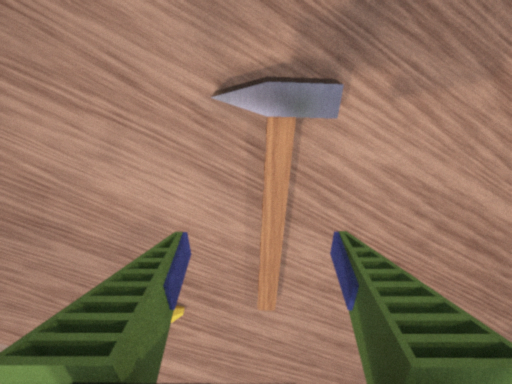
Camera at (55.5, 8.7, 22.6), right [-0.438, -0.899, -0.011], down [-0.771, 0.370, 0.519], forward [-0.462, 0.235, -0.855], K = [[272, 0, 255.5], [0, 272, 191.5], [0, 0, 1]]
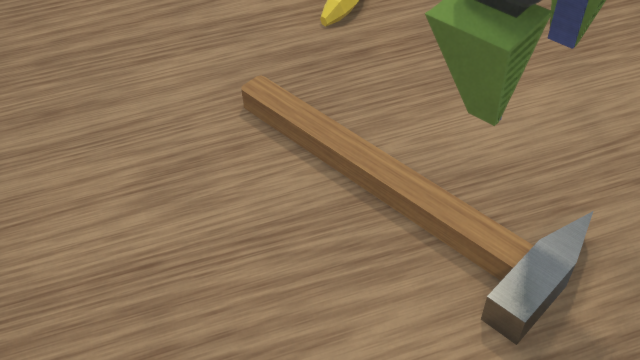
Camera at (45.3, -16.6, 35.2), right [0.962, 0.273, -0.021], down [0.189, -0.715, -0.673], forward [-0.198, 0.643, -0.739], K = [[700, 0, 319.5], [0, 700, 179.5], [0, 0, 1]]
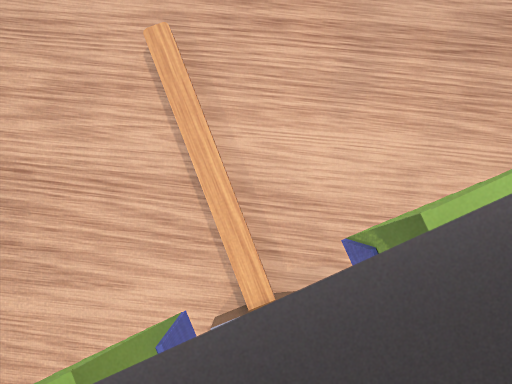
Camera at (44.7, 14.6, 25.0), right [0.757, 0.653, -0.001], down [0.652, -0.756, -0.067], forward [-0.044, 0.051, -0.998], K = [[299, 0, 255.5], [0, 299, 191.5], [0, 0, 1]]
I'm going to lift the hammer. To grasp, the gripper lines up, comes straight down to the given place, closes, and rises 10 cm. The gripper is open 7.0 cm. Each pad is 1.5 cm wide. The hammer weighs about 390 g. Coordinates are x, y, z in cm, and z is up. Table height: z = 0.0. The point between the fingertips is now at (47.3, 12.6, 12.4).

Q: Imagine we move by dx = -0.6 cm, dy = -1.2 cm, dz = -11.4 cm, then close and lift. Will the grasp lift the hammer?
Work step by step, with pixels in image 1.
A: Open fingertips: (234, 152) and (316, 151)
Their height above the table: 1.0 cm
Way in: clear.
The fingers overlap it by 0.8 cm from their tips.
Width at the pads: 2.2 cm
Once gripped, the pads press on it head-on.
Weight: about 390 g
Center of mass: (284, 120), 2.8 cm horizontally from the middle of where it's gripped
The pads can hold that.
Answer: Yes.
